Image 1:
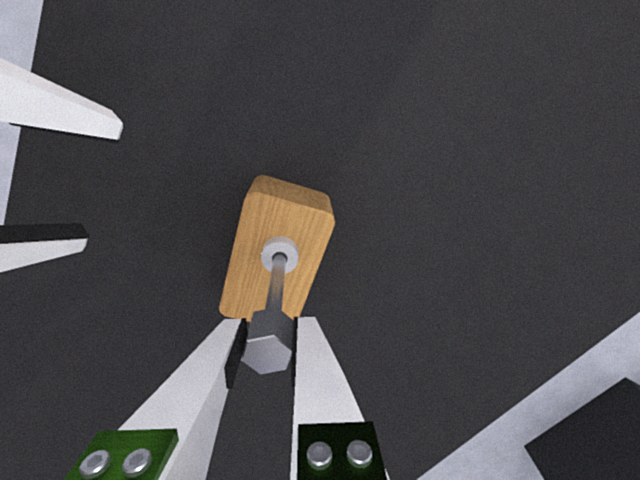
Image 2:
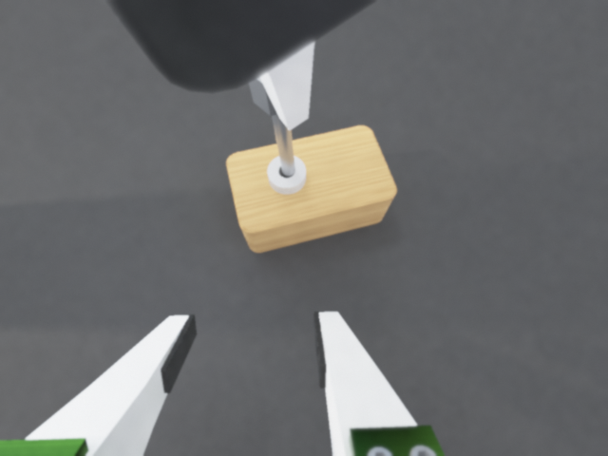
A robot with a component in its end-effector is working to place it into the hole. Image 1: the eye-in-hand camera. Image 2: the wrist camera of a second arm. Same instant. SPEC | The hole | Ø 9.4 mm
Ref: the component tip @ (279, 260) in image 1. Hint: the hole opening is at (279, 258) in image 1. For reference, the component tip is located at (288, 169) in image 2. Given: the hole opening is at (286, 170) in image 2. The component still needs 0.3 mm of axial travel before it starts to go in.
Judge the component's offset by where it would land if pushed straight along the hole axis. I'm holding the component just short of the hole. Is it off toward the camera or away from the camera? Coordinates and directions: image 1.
It's off away from the camera.

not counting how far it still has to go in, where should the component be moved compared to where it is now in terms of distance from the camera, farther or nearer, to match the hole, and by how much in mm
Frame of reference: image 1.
nearer, 1.4 mm

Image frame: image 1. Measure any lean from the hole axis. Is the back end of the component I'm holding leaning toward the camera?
Yes.

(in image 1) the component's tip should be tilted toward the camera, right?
yes

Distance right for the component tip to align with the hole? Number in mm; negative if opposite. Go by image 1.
-0.2
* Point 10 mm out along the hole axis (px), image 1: (278, 267)
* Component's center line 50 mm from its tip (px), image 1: (273, 310)
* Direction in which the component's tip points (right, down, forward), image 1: [-0.04, -0.41, 0.91]
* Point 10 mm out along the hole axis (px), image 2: (285, 161)
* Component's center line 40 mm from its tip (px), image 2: (282, 126)
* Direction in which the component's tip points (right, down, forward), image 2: [0.04, 0.36, 0.93]
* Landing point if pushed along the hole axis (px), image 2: (288, 169)
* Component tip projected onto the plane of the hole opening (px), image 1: (279, 260)
